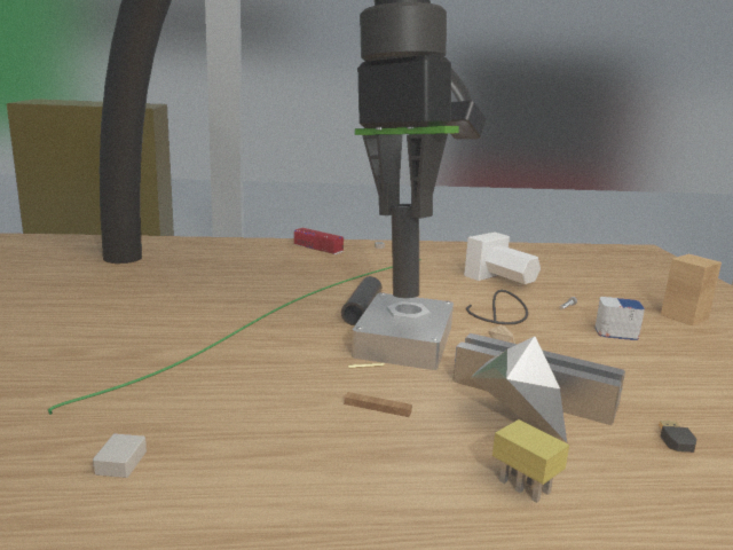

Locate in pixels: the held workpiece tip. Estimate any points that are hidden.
(406, 294)

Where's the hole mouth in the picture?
(408, 309)

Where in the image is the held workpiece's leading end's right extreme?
(419, 294)

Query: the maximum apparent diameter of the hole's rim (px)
27 px

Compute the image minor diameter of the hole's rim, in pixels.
10 px

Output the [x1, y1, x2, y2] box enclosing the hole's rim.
[394, 304, 421, 314]

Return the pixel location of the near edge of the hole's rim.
(408, 313)

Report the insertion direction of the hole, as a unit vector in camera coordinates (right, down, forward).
[-0.04, 0.95, 0.31]

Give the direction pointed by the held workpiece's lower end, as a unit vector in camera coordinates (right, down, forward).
[0.03, 0.97, 0.22]

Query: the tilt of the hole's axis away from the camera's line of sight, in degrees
69 degrees

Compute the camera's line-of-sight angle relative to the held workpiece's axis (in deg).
75 degrees

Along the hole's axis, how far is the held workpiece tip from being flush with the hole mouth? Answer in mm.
15.7 mm

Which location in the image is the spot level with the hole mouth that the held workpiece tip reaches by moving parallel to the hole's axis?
(405, 310)

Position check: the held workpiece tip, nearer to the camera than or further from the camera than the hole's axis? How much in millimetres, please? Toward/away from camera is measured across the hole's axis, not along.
Hard to tell from this view: somewhere between 15.0 mm nearer and 2.0 mm nearer. I'd look again from closer, or from another side.

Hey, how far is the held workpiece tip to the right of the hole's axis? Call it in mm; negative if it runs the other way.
-2.9

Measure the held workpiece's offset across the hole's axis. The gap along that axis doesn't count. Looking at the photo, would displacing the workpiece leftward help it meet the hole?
No
